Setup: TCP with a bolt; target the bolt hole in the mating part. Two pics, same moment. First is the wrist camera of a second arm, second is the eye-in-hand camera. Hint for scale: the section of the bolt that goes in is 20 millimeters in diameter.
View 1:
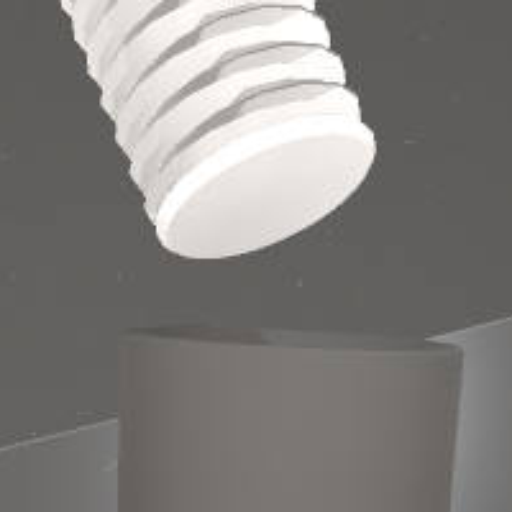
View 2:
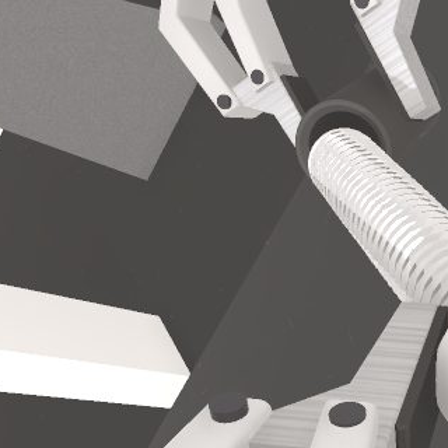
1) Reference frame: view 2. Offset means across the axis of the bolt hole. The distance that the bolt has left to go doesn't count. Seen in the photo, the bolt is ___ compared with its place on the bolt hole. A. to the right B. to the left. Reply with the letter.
A

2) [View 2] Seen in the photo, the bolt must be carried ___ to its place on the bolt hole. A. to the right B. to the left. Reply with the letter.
B

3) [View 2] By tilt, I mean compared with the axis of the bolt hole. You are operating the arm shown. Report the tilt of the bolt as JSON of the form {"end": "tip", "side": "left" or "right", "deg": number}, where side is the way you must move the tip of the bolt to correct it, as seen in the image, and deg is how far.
{"end": "tip", "side": "right", "deg": 32}

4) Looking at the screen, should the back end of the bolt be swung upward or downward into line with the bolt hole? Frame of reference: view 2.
upward

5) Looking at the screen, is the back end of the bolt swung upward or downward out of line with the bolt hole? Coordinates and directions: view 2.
downward
